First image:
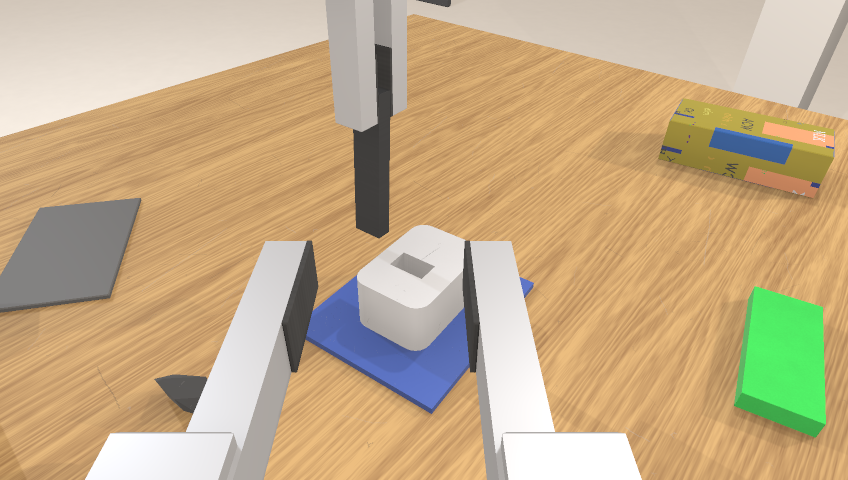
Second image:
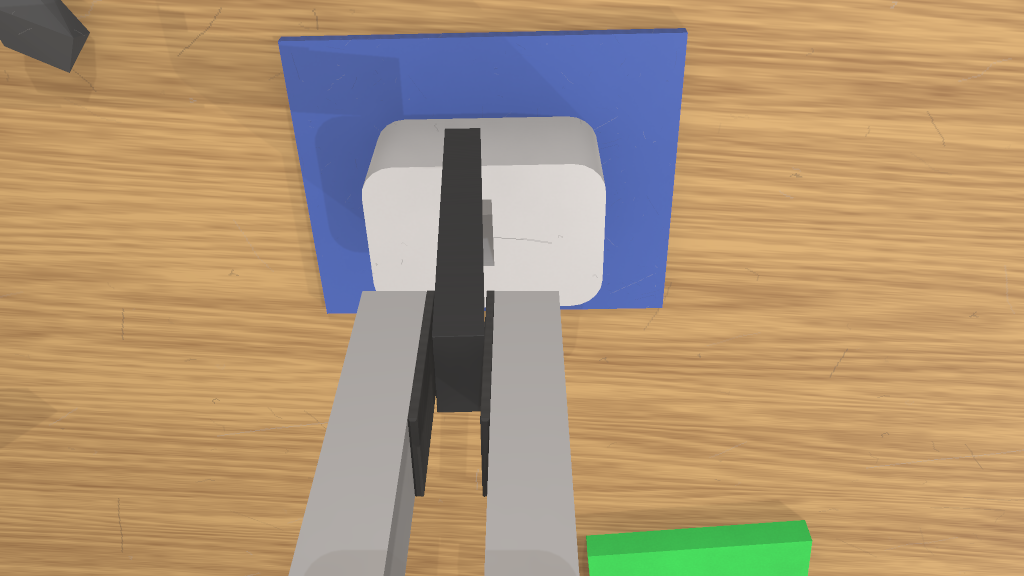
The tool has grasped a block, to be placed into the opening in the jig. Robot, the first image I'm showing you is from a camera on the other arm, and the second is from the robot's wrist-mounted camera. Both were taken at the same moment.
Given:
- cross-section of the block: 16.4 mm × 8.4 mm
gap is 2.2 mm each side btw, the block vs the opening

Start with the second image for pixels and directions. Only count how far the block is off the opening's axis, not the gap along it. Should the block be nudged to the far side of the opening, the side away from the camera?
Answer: Yes

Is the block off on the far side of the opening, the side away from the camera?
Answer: No

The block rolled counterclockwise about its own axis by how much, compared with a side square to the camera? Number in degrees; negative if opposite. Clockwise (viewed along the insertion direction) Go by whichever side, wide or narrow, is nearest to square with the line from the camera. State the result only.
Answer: +2.9

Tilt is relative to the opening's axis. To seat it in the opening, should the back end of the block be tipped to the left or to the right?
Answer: left

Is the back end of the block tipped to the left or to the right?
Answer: right
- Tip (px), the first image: [372, 230]
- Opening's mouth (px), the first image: [412, 265]
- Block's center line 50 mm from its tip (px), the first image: [371, 146]
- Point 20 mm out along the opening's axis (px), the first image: [412, 235]
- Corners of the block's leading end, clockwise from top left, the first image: [355, 228], [365, 221], [388, 232], [379, 238]
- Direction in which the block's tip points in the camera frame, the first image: [-0.05, 0.82, 0.57]
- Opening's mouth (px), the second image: [469, 233]
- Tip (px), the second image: [463, 159]
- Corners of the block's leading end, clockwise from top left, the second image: [444, 128], [480, 127], [482, 189], [447, 190]
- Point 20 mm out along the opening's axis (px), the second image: [465, 274]
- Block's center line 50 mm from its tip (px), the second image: [461, 275]
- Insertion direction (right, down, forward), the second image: [0.00, -0.57, 0.82]
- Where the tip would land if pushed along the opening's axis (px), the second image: [466, 139]
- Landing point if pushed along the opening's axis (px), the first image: [373, 246]

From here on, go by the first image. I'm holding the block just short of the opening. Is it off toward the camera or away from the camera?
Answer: It's off away from the camera.

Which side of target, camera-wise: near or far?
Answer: Far.
